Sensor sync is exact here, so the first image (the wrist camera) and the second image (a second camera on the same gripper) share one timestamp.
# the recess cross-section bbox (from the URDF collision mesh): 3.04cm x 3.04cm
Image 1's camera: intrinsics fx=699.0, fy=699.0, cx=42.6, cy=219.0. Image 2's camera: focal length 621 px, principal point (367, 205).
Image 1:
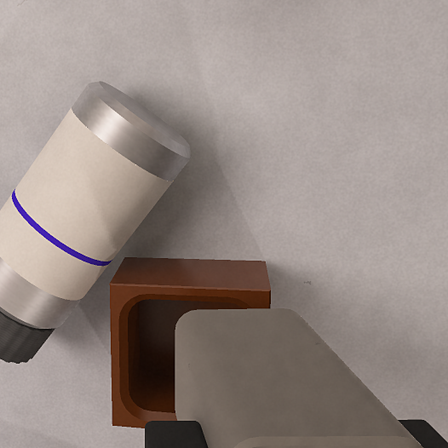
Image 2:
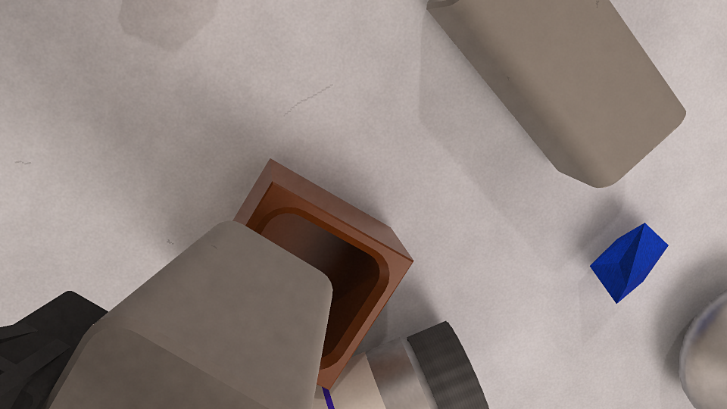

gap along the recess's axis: 12 mm
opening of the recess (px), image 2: (302, 292)
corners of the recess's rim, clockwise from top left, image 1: (126, 300), (252, 305), (249, 423), (127, 412)
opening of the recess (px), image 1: (187, 361)
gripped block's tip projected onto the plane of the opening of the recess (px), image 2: (248, 282)
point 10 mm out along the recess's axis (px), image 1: (185, 377)
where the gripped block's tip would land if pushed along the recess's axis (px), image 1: (237, 349)
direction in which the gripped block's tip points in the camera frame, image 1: [0.06, -0.19, 0.98]

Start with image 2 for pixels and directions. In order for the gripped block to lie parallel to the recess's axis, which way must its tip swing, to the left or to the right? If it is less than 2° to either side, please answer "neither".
left

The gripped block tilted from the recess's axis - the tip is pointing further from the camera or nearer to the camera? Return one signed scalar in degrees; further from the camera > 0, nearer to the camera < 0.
6

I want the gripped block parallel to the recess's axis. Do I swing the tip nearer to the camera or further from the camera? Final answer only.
nearer
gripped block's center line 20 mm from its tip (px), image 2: (227, 338)
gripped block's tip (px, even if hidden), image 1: (238, 368)
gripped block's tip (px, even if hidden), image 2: (248, 303)
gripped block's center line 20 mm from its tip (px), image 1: (259, 407)
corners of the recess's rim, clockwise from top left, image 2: (279, 206), (390, 268), (323, 370), (212, 316)

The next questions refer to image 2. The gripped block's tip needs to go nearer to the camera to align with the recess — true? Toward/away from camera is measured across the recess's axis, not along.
no

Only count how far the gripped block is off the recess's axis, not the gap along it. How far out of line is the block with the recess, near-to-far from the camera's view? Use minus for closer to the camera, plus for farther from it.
-3 mm
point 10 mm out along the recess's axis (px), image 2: (305, 309)

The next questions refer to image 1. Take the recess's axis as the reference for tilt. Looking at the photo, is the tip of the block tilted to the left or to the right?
To the left.

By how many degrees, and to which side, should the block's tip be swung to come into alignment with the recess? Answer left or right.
11 degrees, right
